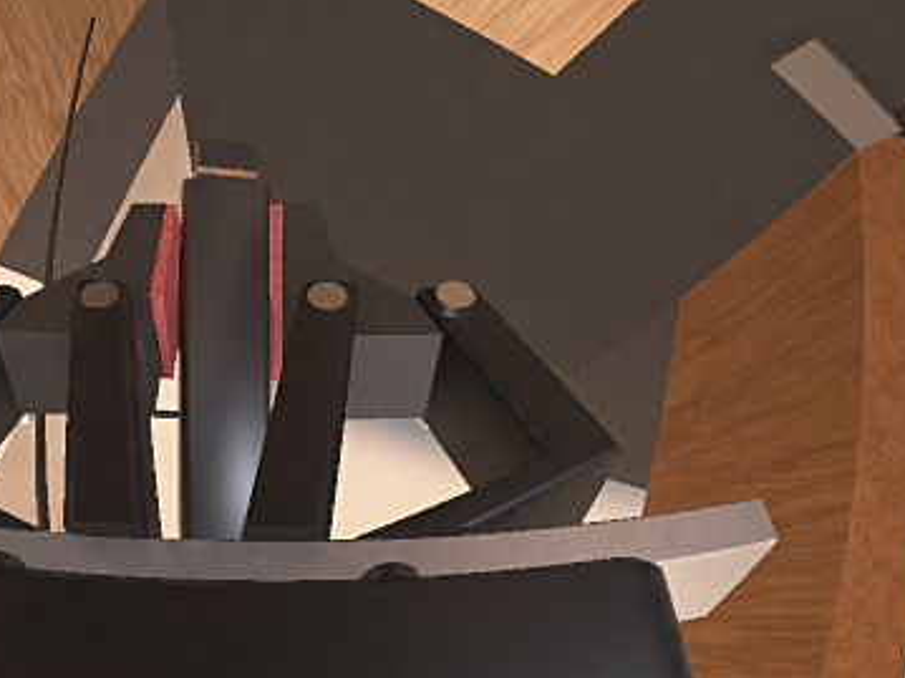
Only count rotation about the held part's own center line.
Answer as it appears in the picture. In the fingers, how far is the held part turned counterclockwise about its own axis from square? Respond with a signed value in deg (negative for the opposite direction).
-17
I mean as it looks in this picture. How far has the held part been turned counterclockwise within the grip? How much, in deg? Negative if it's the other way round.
-17
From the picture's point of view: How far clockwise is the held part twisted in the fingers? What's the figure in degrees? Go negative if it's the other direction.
17
